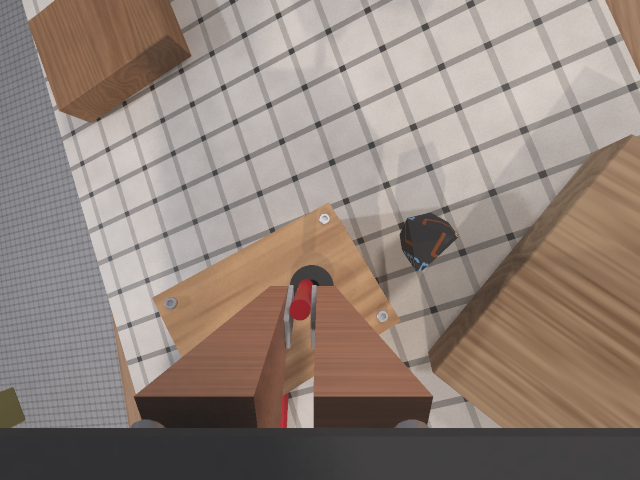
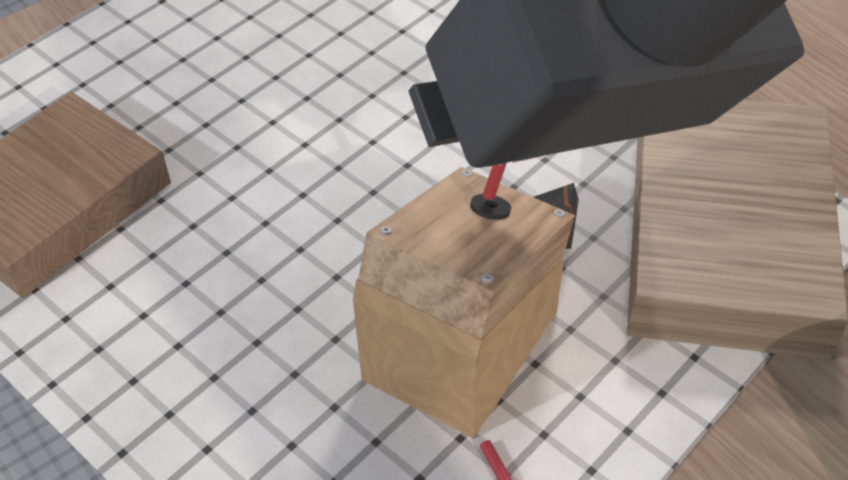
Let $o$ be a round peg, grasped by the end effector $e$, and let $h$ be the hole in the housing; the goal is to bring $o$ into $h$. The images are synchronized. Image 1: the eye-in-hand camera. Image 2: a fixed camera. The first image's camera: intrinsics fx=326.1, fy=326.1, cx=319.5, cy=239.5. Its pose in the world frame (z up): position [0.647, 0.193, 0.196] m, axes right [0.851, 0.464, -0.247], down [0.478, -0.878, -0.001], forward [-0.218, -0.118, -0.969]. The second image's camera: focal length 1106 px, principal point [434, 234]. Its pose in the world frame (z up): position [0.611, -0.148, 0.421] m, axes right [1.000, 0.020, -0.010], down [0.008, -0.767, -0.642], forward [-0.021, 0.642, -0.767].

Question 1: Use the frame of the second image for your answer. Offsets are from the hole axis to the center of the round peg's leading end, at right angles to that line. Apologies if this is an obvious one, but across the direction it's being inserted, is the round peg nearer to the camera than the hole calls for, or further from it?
nearer
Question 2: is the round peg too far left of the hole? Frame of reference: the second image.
yes
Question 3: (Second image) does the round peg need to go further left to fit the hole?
no
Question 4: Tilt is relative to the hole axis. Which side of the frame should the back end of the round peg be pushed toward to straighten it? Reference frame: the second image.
Left
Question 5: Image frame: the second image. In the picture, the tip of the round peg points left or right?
left
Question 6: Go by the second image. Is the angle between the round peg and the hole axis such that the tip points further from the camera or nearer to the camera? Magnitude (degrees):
further, 12 degrees
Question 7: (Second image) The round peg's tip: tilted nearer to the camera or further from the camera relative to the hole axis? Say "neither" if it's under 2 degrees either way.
further
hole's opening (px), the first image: [311, 287]
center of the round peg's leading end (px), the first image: [306, 286]
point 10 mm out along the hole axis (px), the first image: [313, 285]
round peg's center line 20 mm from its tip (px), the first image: [303, 296]
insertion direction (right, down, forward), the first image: [-0.08, 0.19, 0.98]
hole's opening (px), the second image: [491, 204]
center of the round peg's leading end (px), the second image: [489, 195]
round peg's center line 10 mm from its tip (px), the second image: [495, 177]
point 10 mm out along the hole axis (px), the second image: [496, 183]
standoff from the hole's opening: 4.8 mm
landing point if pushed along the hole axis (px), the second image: [486, 204]
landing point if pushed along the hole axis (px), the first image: [305, 287]
